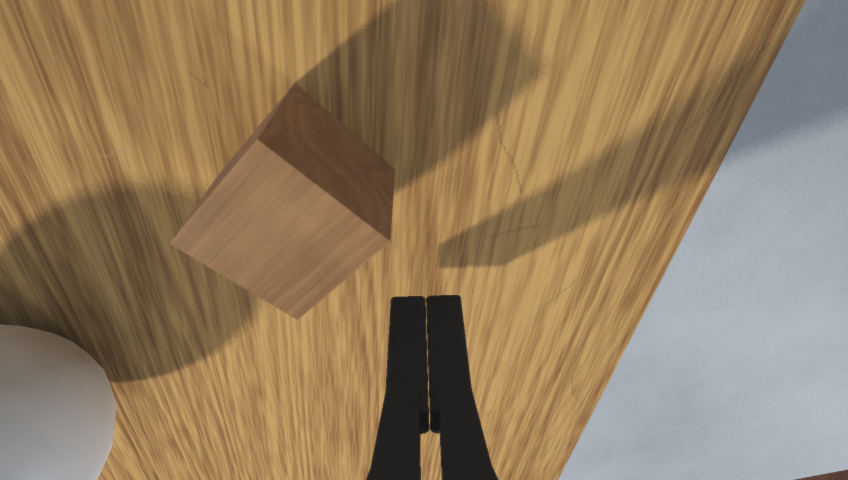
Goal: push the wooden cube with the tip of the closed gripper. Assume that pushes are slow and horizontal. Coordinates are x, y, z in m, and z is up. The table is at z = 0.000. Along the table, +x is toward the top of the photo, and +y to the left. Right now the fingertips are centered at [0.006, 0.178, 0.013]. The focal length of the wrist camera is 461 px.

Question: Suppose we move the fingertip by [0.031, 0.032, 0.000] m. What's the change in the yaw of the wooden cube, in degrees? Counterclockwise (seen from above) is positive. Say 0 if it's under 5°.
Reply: -34
